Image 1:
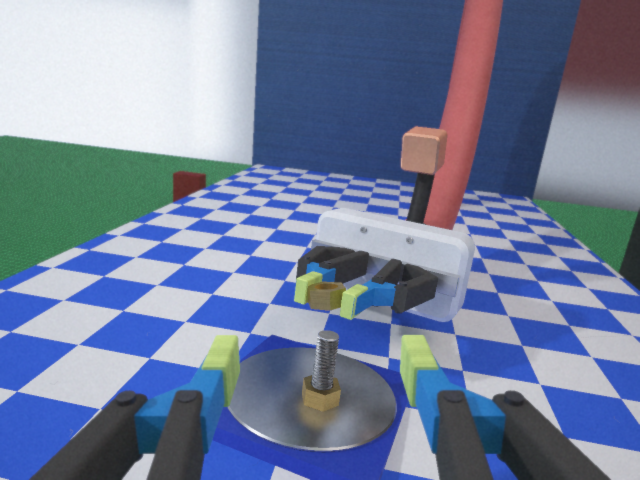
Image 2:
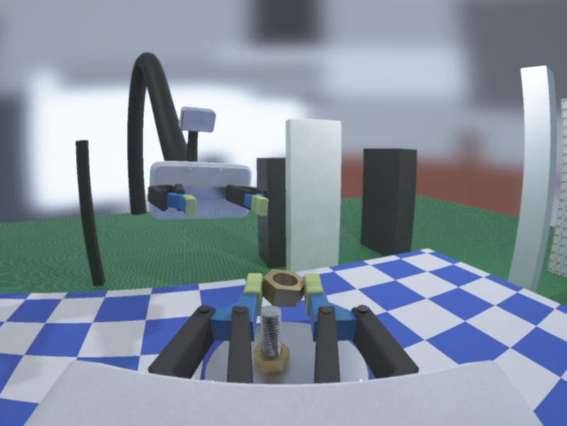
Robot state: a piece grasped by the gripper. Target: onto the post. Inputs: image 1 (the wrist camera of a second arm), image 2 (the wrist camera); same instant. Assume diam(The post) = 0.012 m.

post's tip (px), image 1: [328, 334]
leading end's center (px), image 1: [326, 304]
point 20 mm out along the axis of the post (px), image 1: [333, 300]
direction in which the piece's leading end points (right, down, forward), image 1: [0.04, 0.99, 0.16]
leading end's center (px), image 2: [281, 296]
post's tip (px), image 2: [270, 310]
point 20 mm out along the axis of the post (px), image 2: [269, 279]
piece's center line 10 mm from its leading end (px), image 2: [285, 279]
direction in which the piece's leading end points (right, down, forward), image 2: [-0.18, 0.95, 0.27]
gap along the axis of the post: 13 mm
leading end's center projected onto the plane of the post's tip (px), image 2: [281, 317]
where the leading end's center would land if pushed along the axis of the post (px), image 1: [323, 327]

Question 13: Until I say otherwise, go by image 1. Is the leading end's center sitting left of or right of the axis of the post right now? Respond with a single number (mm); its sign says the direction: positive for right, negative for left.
-3

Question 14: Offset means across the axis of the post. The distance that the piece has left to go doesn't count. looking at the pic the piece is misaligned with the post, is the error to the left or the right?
to the left

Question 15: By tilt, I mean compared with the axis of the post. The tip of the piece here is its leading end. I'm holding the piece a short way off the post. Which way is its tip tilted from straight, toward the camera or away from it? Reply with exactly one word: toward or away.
toward

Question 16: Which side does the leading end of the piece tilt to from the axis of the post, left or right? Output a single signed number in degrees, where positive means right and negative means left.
+9

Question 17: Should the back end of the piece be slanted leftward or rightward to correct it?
It should be slanted rightward.

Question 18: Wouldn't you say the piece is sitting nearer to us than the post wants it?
No

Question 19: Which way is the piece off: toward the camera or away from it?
Away from the camera, 9 mm.

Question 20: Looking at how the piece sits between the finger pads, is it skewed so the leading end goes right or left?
right

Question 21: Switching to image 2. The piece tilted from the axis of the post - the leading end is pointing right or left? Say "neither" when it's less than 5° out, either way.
left

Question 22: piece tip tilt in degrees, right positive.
-10
